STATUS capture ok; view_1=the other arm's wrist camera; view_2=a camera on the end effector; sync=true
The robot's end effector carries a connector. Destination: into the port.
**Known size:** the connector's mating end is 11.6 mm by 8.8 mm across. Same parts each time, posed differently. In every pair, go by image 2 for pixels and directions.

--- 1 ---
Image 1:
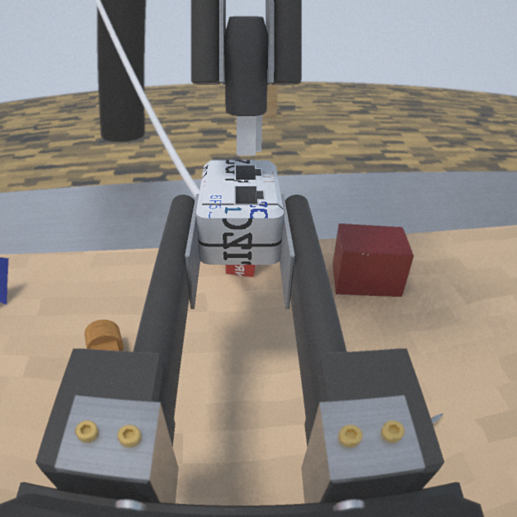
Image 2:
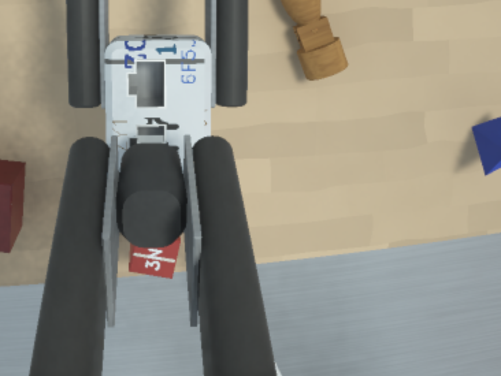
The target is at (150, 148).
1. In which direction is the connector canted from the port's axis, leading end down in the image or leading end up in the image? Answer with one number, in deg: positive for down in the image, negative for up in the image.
0

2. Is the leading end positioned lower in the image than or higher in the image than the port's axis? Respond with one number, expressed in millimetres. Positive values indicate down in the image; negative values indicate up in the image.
0.0

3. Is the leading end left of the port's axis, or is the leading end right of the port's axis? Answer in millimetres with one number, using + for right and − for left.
-0.1

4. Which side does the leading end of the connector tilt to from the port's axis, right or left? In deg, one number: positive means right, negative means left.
0

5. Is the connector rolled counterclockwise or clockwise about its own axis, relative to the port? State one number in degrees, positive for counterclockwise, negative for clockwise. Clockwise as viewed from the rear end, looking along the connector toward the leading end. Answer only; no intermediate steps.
0

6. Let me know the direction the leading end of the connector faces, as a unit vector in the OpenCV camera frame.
[-0.01, -0.26, 0.96]

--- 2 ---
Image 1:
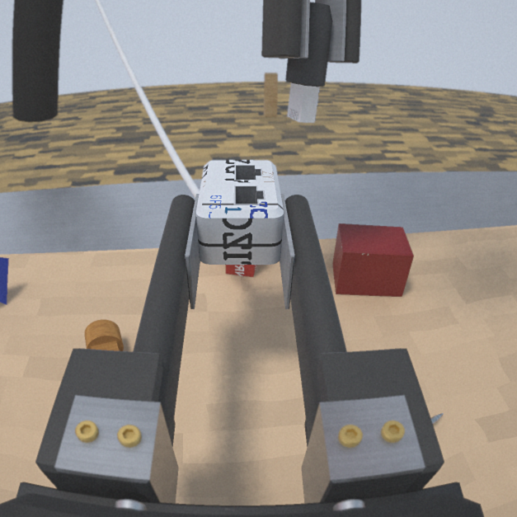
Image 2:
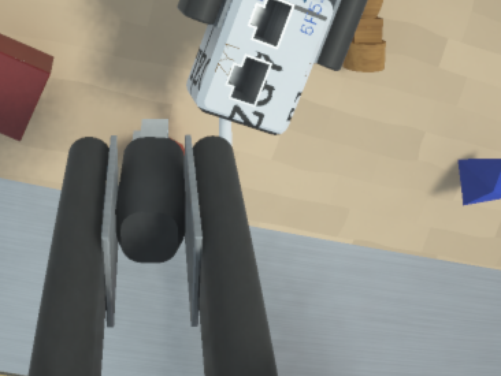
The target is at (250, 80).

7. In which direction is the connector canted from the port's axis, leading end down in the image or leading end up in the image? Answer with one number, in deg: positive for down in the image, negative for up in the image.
-6

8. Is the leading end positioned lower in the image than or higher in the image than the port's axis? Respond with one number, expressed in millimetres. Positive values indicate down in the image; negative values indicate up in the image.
+11.7

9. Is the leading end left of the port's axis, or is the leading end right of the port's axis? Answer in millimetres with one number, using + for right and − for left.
-28.0

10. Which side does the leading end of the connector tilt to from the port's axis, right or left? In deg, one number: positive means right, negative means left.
+7

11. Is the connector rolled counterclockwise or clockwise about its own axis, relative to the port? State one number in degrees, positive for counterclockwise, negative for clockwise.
+20

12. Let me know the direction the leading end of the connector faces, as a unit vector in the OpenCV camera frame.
[0.03, -0.44, 0.90]

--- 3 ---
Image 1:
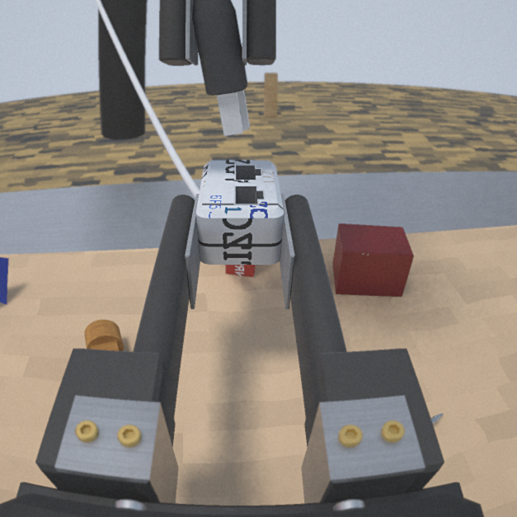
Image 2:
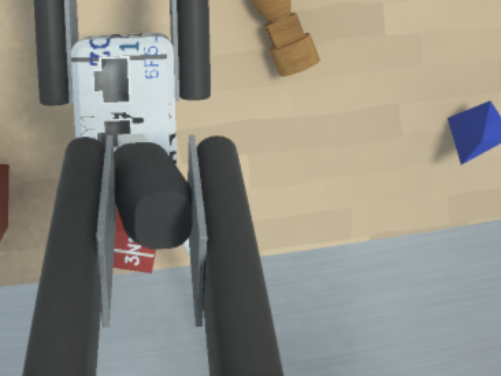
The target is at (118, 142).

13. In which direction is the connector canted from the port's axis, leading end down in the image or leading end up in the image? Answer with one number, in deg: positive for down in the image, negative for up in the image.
-2

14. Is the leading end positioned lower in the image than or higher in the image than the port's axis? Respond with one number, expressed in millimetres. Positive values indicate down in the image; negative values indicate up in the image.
-0.2

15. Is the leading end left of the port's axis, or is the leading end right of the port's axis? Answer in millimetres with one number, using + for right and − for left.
+4.1

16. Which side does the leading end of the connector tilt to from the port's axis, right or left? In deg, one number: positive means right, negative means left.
-9

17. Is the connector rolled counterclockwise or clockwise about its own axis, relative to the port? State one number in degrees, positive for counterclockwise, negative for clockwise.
-2

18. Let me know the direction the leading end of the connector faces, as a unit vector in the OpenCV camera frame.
[-0.16, -0.28, 0.95]

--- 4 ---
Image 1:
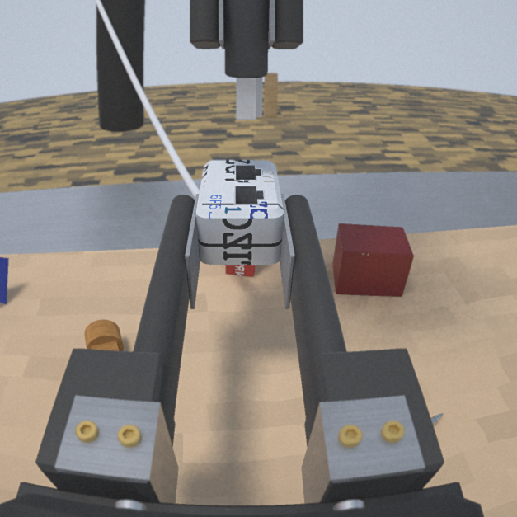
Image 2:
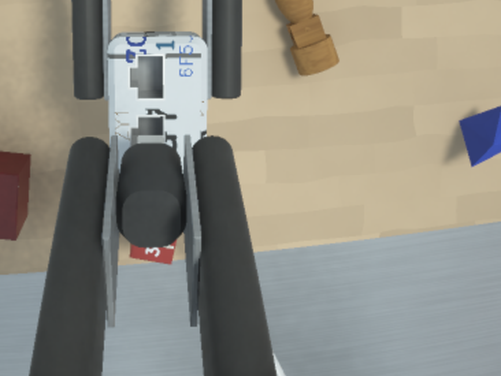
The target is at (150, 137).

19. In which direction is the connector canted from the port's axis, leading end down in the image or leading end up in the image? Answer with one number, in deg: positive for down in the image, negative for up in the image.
0

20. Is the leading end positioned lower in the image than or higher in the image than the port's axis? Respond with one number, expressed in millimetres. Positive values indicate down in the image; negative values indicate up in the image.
0.0

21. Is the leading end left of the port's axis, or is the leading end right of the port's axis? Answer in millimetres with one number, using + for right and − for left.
0.0

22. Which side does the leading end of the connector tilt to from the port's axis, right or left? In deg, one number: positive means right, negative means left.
0

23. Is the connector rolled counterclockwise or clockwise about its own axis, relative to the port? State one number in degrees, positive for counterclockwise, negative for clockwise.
0

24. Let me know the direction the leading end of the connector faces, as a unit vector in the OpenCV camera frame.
[0.00, -0.26, 0.96]

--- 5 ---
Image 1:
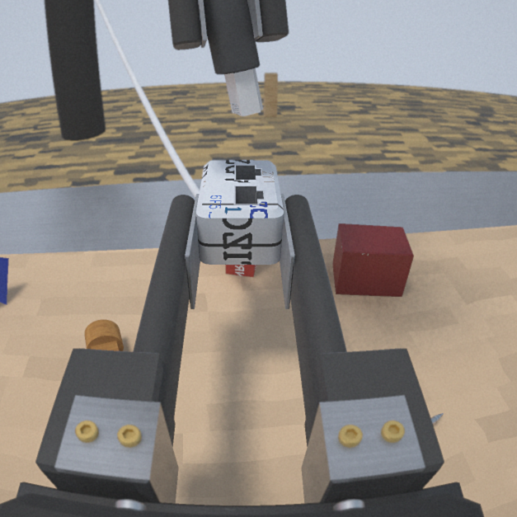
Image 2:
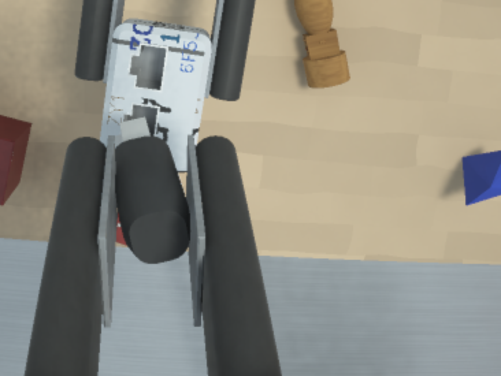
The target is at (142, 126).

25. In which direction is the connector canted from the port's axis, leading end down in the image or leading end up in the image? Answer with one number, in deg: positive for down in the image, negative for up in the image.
-9

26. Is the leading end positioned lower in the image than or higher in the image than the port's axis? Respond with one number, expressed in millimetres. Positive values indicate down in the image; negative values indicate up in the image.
-2.3

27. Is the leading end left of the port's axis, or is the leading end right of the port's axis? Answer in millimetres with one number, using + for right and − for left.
+0.3

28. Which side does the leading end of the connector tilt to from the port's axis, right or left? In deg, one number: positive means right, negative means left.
-10

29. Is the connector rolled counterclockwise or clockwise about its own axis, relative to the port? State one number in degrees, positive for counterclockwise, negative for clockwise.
+19

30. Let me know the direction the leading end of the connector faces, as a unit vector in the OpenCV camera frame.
[-0.11, -0.44, 0.89]

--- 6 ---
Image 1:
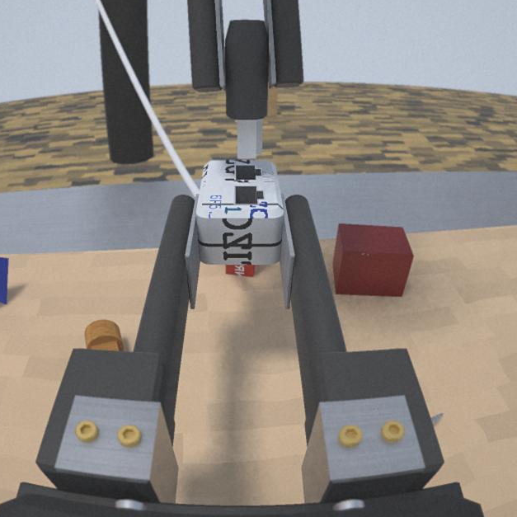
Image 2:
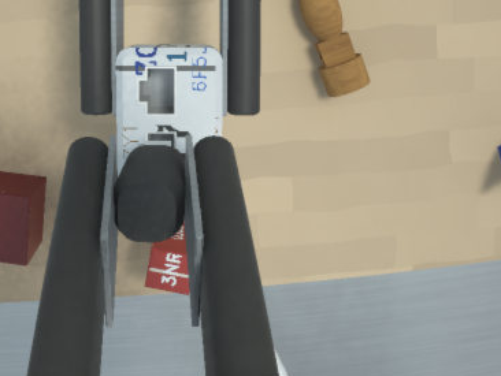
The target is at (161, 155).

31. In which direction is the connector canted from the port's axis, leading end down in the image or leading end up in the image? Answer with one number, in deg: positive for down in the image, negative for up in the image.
0

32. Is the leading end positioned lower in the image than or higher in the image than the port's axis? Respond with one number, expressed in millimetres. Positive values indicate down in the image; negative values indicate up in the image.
+0.1

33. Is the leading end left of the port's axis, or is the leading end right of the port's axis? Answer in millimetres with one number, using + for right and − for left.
-0.3

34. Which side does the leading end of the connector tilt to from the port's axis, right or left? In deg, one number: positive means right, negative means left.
0

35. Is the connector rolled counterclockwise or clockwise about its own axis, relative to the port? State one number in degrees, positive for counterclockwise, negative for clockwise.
0

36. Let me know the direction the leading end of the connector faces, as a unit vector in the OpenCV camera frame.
[0.06, -0.21, 0.98]
